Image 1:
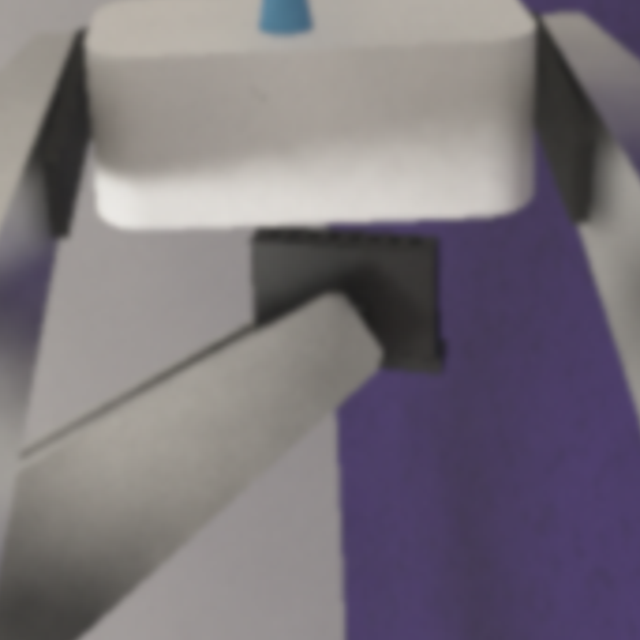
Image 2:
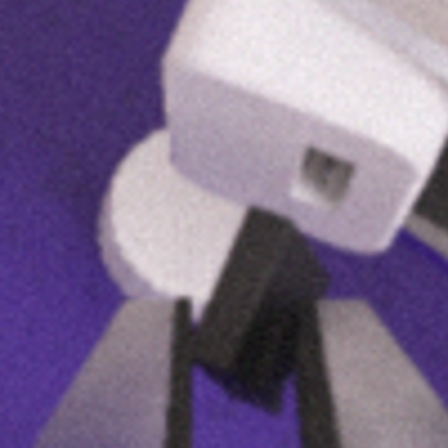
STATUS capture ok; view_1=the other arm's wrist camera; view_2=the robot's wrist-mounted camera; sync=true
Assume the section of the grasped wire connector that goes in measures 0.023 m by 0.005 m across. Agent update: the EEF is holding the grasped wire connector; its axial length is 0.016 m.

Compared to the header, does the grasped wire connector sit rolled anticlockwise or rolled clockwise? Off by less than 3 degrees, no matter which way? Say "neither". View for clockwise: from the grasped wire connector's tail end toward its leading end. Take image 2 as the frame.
Anticlockwise

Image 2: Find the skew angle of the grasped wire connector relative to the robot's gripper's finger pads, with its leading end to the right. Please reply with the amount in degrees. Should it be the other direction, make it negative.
23

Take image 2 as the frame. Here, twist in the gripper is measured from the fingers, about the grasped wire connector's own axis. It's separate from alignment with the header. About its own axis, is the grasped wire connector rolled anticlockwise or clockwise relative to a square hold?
Anticlockwise

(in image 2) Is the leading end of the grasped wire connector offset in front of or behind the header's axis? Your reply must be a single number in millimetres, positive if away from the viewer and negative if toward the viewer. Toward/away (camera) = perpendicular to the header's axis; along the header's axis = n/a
6

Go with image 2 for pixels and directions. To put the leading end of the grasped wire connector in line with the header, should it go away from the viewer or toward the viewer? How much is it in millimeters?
Toward, 6 mm

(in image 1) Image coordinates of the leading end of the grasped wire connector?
[344, 236]

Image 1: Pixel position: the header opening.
[291, 196]

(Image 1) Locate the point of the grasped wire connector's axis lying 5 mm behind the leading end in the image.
[345, 274]

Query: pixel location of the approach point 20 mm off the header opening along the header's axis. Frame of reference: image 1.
[297, 345]

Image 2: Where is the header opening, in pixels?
[321, 181]

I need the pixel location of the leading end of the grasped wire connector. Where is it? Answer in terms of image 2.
[293, 243]

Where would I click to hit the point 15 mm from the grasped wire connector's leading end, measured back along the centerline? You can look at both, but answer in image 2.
[236, 375]

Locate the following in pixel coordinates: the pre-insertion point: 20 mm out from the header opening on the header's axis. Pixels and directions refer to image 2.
[245, 363]

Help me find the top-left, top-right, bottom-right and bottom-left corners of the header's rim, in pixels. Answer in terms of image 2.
[302, 142], [357, 164], [338, 214], [290, 195]

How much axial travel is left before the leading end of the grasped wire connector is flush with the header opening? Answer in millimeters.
6 mm

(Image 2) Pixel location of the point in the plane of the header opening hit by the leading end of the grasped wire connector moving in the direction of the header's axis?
[314, 192]

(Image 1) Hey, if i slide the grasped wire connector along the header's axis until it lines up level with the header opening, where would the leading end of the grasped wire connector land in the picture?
[343, 193]
